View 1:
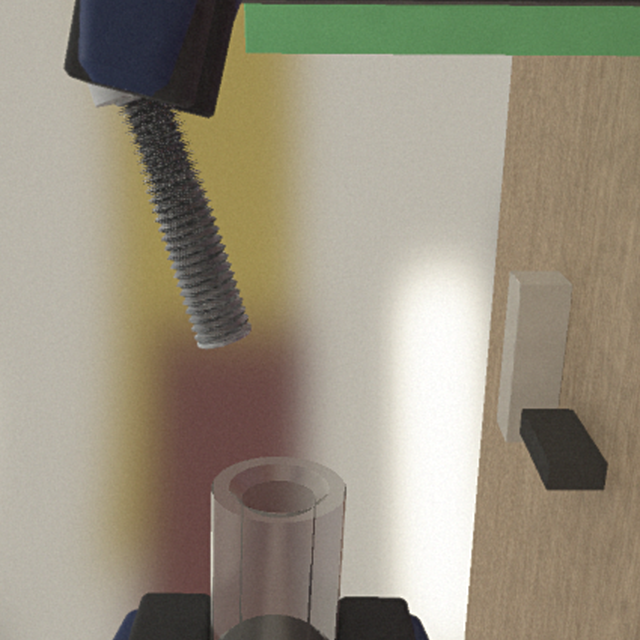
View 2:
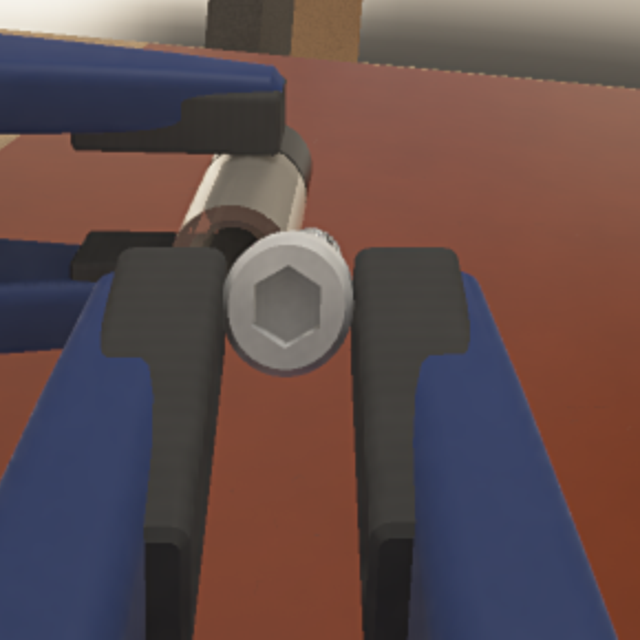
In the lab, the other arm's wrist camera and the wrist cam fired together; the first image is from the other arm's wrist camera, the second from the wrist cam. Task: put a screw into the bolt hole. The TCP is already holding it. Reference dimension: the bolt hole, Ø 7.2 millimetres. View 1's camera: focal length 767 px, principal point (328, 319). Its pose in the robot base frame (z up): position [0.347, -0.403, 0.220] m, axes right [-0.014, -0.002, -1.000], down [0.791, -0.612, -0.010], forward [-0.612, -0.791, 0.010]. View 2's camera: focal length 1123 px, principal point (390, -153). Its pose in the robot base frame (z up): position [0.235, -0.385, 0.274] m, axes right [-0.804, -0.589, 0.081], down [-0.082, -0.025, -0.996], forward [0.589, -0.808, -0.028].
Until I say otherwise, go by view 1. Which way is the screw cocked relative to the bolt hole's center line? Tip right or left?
right

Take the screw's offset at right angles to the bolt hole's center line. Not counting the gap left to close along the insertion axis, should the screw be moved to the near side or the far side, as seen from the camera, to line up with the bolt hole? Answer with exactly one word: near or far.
near

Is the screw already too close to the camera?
No

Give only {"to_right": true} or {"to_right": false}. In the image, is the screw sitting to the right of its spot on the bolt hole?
{"to_right": false}

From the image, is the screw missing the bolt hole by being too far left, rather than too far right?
Yes
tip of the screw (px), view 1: (225, 338)
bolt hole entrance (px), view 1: (279, 486)
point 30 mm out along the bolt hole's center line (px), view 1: (290, 171)
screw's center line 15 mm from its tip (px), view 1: (178, 197)
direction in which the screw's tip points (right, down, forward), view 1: [0.27, 0.92, 0.27]
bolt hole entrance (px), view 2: (231, 264)
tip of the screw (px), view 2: (310, 260)
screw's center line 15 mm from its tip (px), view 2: (300, 280)
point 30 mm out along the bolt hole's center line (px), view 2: (176, 433)
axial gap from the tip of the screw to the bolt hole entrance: 12 mm
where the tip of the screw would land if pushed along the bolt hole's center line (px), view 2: (319, 210)
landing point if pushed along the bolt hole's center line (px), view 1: (224, 444)
